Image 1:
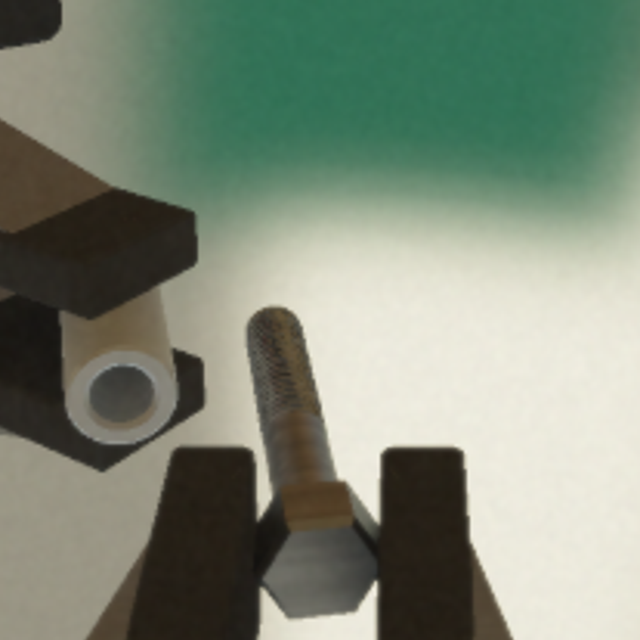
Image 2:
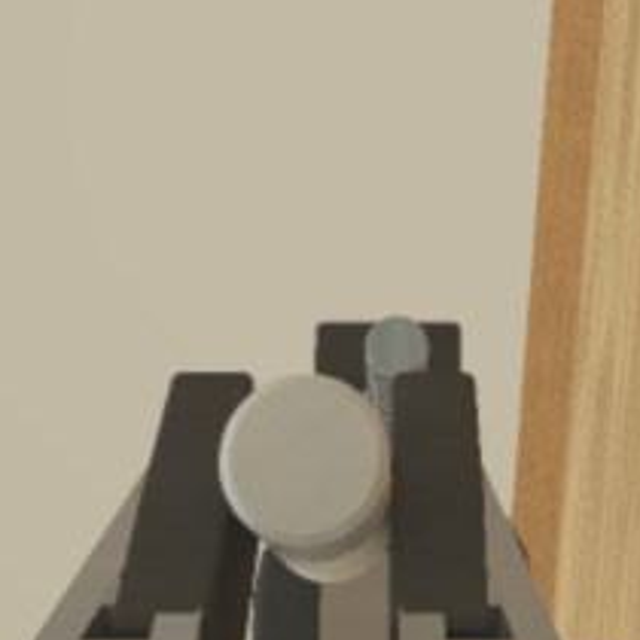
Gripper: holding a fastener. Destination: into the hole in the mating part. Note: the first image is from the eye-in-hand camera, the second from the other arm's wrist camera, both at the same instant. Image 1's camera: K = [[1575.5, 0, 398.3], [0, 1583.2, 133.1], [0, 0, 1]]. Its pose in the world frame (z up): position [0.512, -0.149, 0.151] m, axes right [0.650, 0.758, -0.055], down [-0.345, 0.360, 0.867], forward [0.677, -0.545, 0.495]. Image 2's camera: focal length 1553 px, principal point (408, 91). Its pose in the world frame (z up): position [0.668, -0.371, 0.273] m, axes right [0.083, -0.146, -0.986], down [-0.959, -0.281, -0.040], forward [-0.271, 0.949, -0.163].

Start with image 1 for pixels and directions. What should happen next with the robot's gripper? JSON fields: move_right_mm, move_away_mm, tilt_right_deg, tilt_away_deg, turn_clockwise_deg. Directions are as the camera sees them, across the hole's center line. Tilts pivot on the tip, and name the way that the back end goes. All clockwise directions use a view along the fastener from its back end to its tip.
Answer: {"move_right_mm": -16.3, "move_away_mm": 3.7, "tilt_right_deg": 3, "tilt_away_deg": 0, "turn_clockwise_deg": 0}
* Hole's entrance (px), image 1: (122, 397)
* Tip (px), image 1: (273, 330)
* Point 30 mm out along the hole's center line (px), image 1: (142, 574)
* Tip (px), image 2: (396, 345)
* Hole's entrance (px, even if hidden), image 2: (330, 516)
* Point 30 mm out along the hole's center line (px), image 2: (343, 544)
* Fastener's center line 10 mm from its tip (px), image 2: (395, 370)
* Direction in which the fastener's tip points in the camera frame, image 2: [0.01, -0.40, -0.92]
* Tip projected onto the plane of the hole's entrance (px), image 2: (396, 344)
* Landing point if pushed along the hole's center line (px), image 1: (272, 329)
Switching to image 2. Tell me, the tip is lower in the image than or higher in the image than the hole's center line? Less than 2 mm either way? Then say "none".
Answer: Higher
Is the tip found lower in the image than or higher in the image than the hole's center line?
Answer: Higher
